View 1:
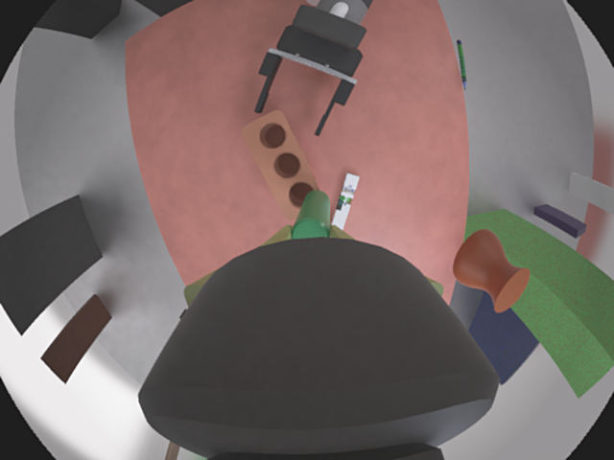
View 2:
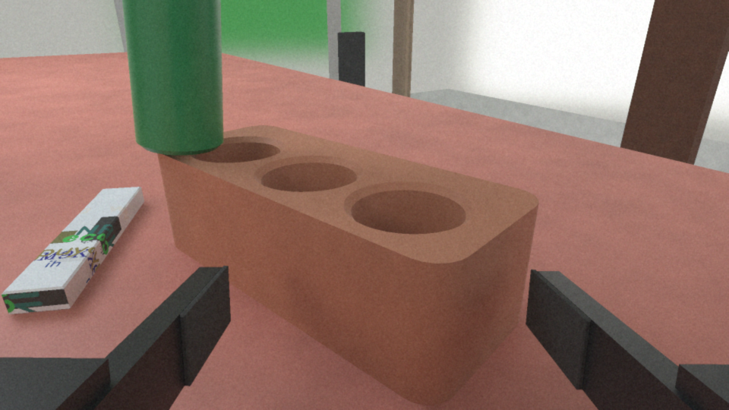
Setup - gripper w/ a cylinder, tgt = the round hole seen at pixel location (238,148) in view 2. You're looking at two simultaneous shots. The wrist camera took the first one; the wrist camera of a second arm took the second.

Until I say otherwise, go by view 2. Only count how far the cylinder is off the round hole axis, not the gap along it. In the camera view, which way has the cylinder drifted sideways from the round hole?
To the left
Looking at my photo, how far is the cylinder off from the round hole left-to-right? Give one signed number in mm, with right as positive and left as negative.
-20 mm
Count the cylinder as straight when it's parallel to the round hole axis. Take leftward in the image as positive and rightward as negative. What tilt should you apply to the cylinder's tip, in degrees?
-6°
